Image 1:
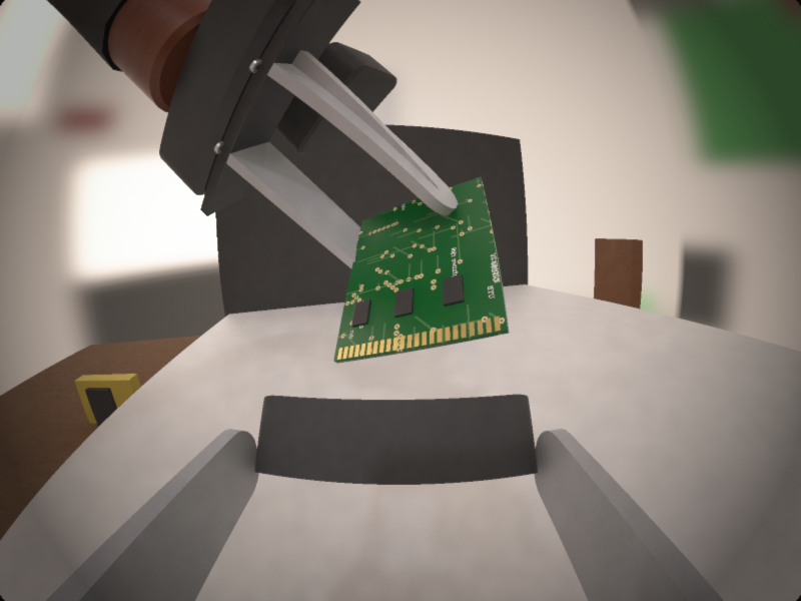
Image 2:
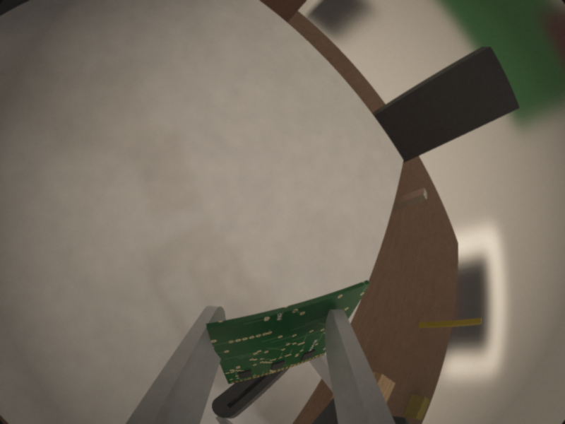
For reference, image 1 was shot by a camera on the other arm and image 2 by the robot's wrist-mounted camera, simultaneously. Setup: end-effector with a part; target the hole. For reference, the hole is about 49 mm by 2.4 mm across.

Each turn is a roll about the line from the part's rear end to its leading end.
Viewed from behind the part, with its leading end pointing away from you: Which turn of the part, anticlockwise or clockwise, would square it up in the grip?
Clockwise
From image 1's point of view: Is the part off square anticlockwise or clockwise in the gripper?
Clockwise
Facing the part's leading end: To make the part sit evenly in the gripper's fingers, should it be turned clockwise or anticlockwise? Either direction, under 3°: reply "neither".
Anticlockwise
